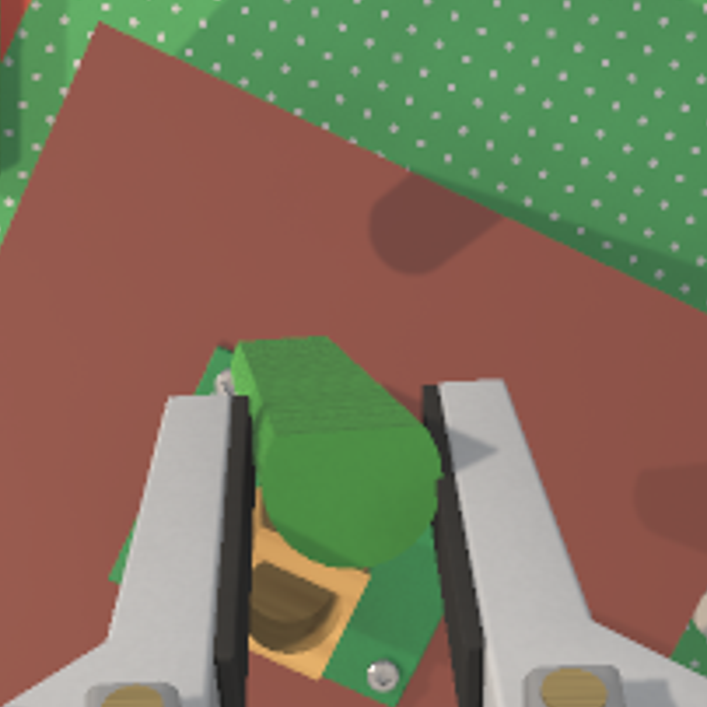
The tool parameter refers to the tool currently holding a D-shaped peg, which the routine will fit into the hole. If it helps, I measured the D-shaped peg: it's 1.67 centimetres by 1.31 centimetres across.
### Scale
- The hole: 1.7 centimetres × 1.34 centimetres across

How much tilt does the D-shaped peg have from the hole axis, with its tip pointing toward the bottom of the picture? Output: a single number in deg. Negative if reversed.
0
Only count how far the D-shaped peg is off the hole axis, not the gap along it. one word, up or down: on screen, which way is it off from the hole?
up
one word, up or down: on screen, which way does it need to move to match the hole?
down
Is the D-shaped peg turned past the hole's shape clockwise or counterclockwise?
counterclockwise
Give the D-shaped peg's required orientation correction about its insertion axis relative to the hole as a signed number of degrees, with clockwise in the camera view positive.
29°
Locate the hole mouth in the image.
[289, 604]
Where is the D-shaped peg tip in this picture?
[284, 368]
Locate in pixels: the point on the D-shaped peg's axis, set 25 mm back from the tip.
[298, 391]
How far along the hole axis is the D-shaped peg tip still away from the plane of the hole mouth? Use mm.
3.2 mm
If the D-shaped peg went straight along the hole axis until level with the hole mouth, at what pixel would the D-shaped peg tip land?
[284, 366]
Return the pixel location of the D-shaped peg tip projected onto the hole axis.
[290, 610]
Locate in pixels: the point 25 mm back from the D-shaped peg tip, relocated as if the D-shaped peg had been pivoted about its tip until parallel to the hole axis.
[286, 391]
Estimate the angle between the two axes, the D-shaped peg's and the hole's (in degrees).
4
